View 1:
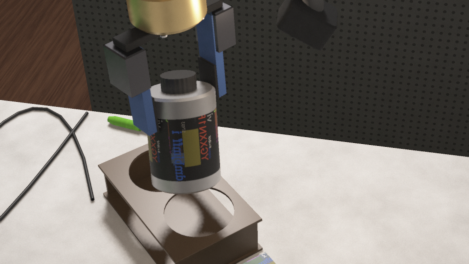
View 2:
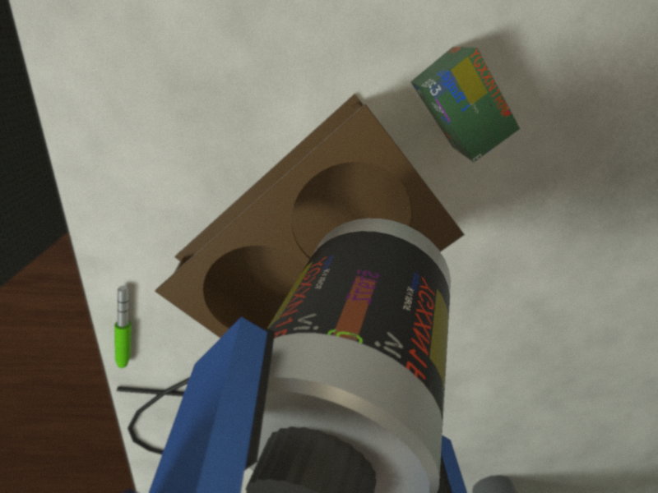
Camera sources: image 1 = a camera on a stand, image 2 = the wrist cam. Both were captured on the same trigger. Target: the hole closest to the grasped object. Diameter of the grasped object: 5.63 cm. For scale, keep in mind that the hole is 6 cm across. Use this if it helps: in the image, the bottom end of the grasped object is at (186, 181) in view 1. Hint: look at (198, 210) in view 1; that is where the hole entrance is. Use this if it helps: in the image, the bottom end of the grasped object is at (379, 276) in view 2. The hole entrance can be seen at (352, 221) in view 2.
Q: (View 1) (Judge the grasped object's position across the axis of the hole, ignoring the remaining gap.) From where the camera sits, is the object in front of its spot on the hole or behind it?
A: in front
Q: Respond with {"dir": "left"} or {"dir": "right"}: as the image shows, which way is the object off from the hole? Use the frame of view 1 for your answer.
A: {"dir": "left"}
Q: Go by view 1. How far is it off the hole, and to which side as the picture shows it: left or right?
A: 8 mm to the left
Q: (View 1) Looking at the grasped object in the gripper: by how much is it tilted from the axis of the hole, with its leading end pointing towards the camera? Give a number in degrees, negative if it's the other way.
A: 21
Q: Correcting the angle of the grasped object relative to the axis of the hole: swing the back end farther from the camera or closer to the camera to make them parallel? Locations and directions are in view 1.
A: closer
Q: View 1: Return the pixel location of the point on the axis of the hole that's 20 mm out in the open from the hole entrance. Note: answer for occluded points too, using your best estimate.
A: (197, 193)
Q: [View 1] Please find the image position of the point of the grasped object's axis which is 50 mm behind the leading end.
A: (181, 123)
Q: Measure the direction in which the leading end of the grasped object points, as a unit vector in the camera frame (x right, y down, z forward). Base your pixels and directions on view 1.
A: [0.06, 0.95, 0.32]
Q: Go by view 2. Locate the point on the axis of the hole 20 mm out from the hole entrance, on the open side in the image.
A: (357, 240)
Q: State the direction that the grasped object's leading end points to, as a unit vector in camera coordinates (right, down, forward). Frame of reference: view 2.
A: [0.29, -0.53, 0.80]
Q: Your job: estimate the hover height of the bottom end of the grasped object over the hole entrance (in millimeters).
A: 40 mm
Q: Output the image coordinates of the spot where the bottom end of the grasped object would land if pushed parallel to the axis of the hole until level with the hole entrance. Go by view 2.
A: (365, 233)
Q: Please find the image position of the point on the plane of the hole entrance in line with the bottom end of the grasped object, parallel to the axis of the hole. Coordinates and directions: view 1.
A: (189, 215)
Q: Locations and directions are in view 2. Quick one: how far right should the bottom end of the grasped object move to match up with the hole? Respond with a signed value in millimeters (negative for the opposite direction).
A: -4
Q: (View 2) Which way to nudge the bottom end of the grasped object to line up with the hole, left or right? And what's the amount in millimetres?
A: left, 4 mm
